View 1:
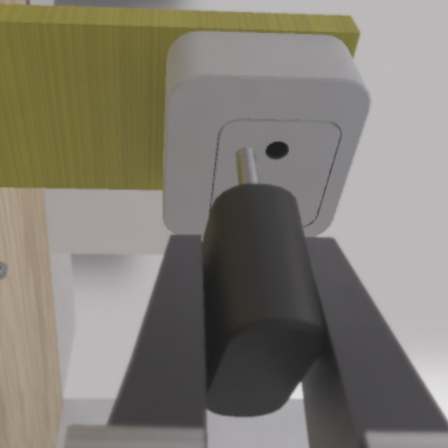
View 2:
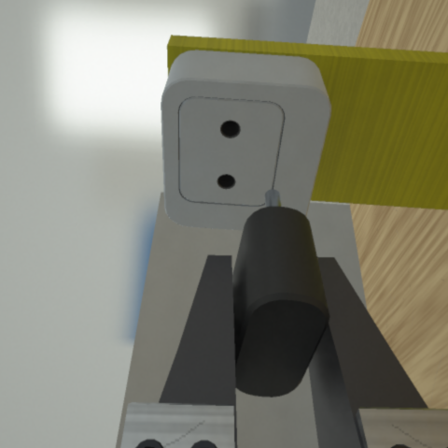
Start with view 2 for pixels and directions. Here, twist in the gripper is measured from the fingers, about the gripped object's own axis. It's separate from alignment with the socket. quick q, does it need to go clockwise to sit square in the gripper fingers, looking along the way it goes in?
no

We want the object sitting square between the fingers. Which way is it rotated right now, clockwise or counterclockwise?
Right now it's rotated clockwise, by 7.6°.

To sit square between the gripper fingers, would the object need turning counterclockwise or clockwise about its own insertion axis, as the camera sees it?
Counterclockwise

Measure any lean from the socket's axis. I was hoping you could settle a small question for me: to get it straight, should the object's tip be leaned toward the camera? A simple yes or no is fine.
Yes

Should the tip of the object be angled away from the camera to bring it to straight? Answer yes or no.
no

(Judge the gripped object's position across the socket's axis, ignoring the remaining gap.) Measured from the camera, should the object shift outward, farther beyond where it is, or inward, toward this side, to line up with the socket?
Inward

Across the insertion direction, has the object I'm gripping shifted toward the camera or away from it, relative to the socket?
It has shifted away from the camera.

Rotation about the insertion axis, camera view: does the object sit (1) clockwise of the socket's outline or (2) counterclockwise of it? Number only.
1

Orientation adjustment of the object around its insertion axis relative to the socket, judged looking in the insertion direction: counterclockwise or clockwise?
counterclockwise

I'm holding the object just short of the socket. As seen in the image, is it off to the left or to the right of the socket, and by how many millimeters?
To the right, 11.0 mm

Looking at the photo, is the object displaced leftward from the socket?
No
